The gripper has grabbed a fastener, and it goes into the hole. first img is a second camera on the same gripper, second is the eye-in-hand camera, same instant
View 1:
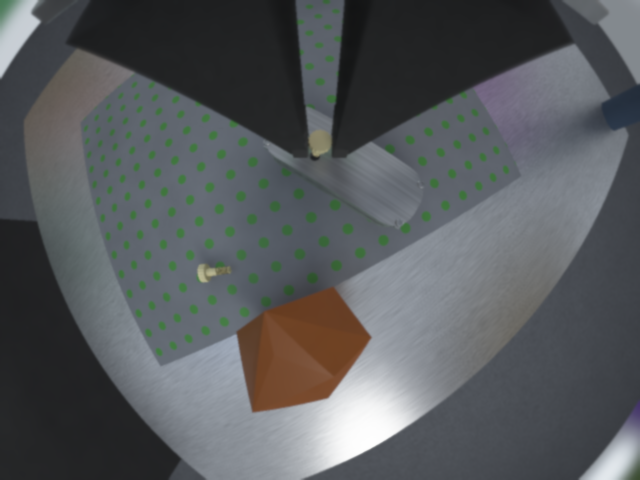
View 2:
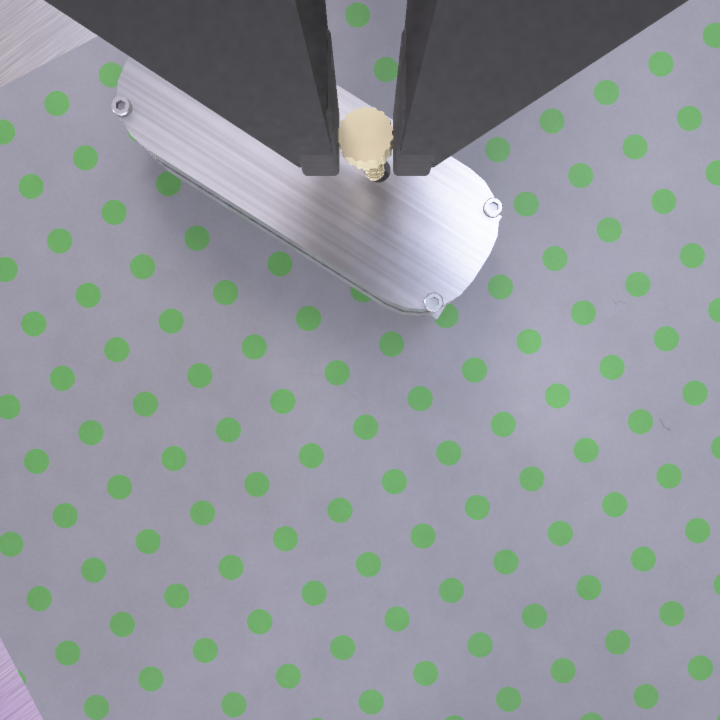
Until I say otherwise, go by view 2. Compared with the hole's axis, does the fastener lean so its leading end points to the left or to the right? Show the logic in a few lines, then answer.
Leading end at [374, 171]
20 mm back along its center line: [365, 136]
If it were straight, that would be at [375, 139]
The difference has a component of 10.4 px to the left
At about 4.72 px/mm, that's 10.4 / 4.72 = 2.2 mm
Its tail end leans asin(2.2 / 20) = 6° that way, so its leading end points to the right
Answer: right

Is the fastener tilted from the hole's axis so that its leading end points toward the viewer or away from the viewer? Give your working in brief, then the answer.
Leading end at [374, 171]
20 mm back along its center line: [365, 136]
If it were straight, that would be at [375, 139]
The difference has a component of 2.8 px away from the viewer
At about 4.72 px/mm, that's 2.8 / 4.72 = 0.6 mm
Its tail end leans asin(0.6 / 20) = 2° that way, so its leading end points toward the viewer
Answer: toward

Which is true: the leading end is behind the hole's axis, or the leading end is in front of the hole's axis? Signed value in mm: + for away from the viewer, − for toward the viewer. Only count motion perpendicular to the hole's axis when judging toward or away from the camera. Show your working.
View 2: leading end at [374, 171], hole at [378, 170]
View 1: leading end at [316, 152], hole at [314, 155]
Let g be the gap along the axis, d the offset away from view 2's camera, and s the offset to the right in view 2
s ≈ -0.9 mm
In view 2 it looks -0.3 mm out along the axis: 0.32 g + 0.95 d + 0.01 s = -0.3
In view 1 it looks 1.9 mm out along the axis: 0.32 g - 0.94 d + 0.11 s = 1.9
Solving: g = 2.7 mm, d = -1.2 mm
Answer: -1.2
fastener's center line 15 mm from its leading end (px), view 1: [319, 144]
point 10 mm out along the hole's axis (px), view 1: [314, 150]
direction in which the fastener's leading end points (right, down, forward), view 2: [0.11, 0.04, 0.99]
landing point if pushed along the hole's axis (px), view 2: [374, 174]
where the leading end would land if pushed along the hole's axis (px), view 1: [316, 154]

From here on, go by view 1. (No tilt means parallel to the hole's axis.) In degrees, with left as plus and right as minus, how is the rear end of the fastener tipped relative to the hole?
-6°

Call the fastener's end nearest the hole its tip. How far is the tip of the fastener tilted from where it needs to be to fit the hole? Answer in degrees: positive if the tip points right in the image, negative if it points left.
-6°
